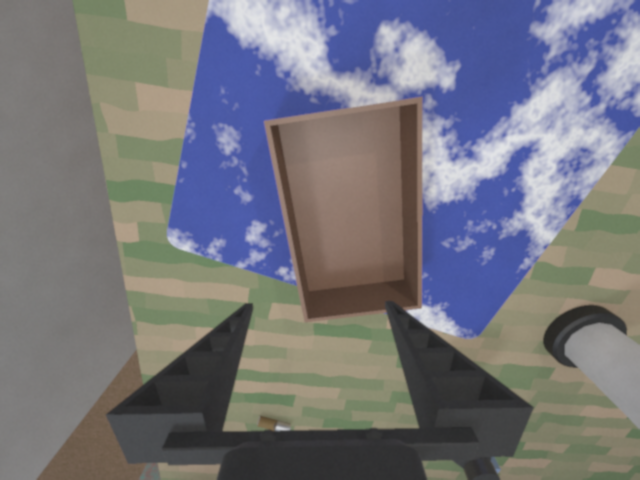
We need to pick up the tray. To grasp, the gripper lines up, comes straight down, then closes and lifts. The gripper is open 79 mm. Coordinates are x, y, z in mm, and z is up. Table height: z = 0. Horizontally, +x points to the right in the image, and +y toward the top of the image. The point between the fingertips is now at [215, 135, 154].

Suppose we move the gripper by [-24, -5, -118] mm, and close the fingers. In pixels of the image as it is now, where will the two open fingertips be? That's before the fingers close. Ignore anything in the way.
[254, 237] and [334, 236]

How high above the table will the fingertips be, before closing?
37 mm

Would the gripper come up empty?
No

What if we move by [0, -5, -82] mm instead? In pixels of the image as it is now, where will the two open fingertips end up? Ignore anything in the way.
[273, 252] and [363, 251]

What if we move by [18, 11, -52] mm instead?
[289, 251] and [394, 249]
